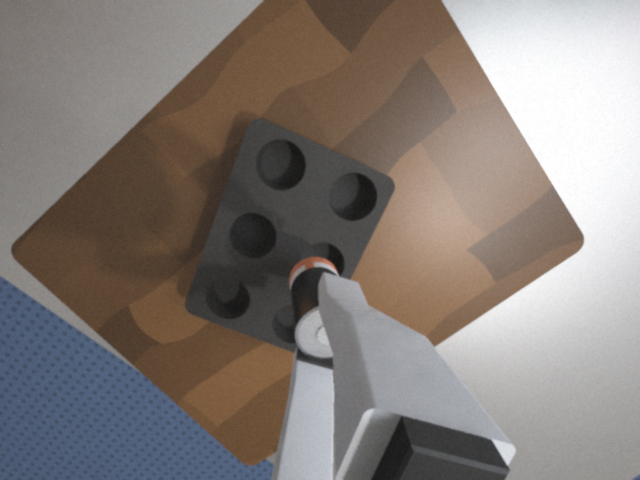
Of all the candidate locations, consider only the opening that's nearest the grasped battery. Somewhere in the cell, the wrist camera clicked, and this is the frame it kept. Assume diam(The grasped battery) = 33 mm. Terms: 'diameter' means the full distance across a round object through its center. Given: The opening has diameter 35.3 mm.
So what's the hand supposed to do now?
Tilt the grasped battery's rear end 7° to the left and 5° toward the viewer, pivoting on its tip. Shift the grasped battery 5.9 mm to the right. Then push it straight in.

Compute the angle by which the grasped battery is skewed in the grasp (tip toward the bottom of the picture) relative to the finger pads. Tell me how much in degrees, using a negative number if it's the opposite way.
-2

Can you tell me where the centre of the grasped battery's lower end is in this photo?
(313, 279)

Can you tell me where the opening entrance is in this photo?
(321, 264)

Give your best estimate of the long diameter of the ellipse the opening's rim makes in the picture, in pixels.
46 px

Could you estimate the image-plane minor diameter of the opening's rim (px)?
43 px

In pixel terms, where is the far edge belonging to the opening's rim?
(321, 285)

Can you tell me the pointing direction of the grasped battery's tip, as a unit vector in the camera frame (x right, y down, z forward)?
[-0.13, -0.34, 0.93]

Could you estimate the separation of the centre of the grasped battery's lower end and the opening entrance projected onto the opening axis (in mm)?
29.8 mm

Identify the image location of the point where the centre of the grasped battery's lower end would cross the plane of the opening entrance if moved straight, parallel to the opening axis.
(314, 264)

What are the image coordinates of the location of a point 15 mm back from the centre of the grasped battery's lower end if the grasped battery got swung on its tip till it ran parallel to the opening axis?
(313, 288)

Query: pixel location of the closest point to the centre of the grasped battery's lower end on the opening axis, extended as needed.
(322, 279)
